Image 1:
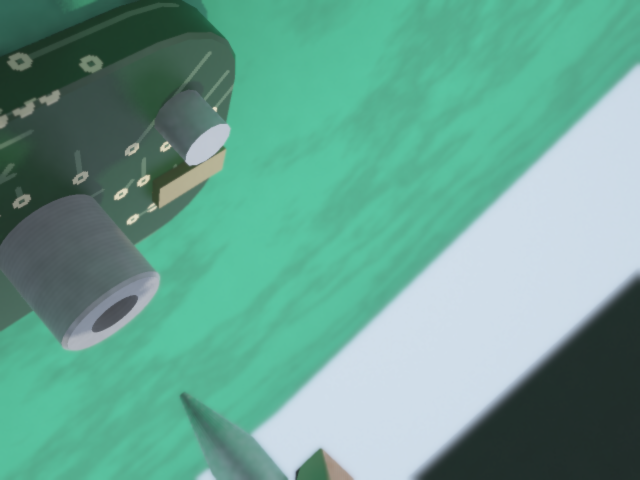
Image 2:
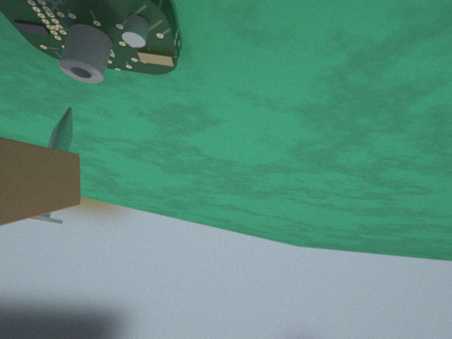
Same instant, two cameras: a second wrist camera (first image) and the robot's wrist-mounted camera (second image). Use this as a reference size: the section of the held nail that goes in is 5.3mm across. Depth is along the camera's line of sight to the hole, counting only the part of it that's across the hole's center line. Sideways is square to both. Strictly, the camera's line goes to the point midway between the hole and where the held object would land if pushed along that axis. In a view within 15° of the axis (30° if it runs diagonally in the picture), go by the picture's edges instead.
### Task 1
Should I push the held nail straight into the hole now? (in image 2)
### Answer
Yes. It's lined up and straight, so push it straight in.

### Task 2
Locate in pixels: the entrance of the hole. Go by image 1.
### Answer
(115,313)

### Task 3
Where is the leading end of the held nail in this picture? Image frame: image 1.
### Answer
(181,393)

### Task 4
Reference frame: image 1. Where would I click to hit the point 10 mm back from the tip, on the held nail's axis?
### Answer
(246,471)

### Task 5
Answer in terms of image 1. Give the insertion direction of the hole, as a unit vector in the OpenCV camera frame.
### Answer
[-0.67, -0.71, 0.19]

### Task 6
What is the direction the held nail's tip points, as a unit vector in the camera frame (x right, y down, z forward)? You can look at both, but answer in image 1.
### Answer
[-0.67, -0.72, 0.19]

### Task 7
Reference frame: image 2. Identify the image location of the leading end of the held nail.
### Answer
(70,107)

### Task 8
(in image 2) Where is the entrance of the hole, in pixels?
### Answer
(81,72)

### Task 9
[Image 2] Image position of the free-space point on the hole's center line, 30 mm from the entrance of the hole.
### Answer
(50,173)

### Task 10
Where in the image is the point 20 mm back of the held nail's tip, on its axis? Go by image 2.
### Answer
(49,176)

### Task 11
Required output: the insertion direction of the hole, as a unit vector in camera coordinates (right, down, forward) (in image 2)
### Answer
[0.14, -0.95, 0.26]

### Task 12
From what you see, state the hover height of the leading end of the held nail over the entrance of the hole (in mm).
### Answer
11

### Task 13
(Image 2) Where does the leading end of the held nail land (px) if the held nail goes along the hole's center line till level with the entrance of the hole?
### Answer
(81,72)

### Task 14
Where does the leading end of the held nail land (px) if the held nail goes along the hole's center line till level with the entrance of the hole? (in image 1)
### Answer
(115,313)
